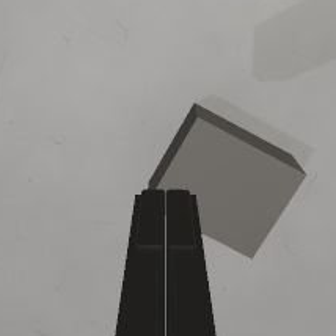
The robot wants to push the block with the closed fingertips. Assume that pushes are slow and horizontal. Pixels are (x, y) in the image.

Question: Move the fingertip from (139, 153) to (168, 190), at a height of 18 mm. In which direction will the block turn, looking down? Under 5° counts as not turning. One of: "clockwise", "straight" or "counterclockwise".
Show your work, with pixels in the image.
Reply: In the image, it goes mostly down.
The center of mass is at (222, 178).
The push's line passes left of the center of mass.
Pushing down, left of the center of mass, turns it counterclockwise.
Answer: counterclockwise
